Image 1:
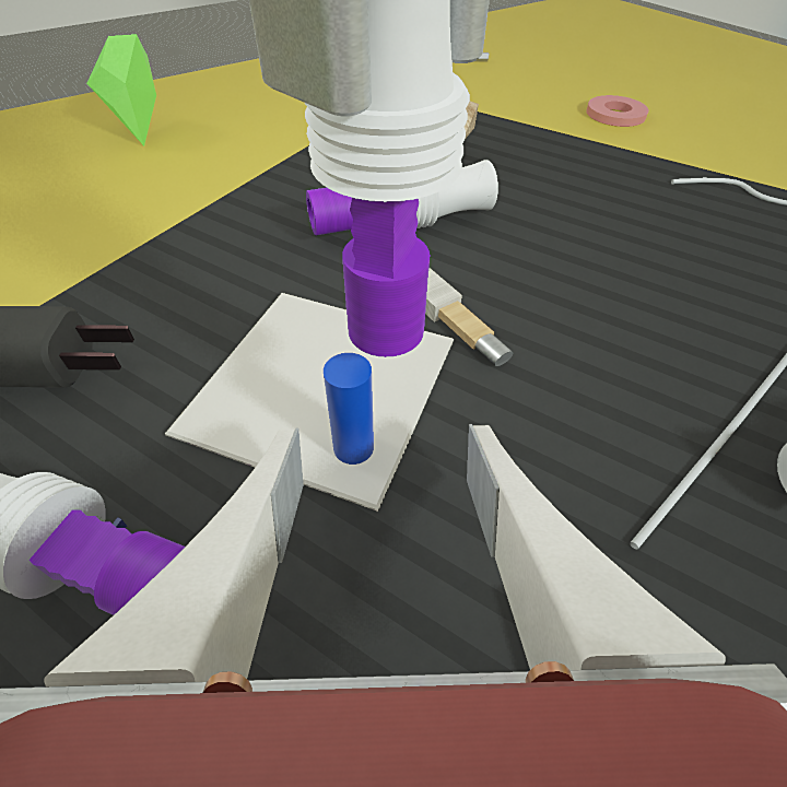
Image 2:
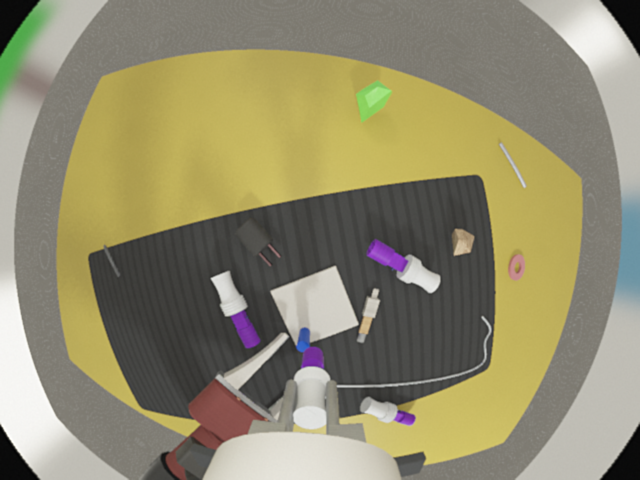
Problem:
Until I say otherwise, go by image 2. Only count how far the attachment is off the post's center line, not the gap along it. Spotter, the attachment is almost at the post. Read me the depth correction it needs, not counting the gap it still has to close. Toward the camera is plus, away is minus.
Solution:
+3 mm
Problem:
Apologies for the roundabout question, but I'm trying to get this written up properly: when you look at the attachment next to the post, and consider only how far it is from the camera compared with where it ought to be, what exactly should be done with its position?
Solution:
Move it closer to the camera
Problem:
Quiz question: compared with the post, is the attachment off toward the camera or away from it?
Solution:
Away from it
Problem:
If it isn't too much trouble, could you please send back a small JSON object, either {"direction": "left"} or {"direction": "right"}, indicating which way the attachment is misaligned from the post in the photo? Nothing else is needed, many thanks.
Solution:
{"direction": "right"}
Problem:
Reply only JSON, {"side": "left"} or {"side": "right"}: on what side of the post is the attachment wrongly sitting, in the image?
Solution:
{"side": "right"}
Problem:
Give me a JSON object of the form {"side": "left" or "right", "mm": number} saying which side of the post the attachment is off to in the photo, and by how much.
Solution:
{"side": "right", "mm": 10}
